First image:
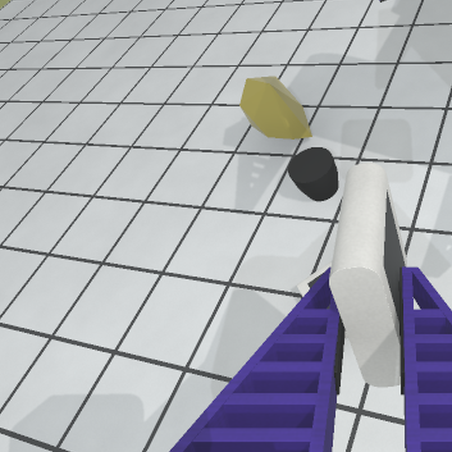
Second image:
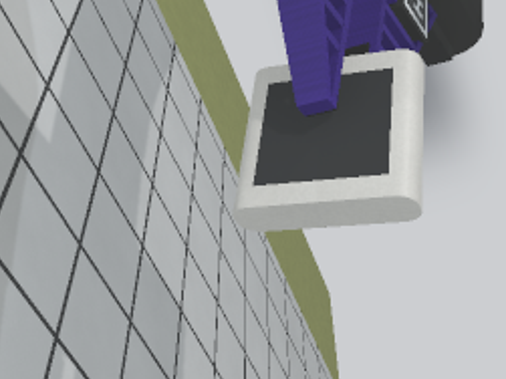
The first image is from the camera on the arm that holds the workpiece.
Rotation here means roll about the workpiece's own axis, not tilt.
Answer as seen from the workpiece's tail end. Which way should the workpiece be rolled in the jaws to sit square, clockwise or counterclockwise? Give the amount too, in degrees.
clockwise, 11°

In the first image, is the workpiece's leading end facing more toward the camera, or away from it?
away
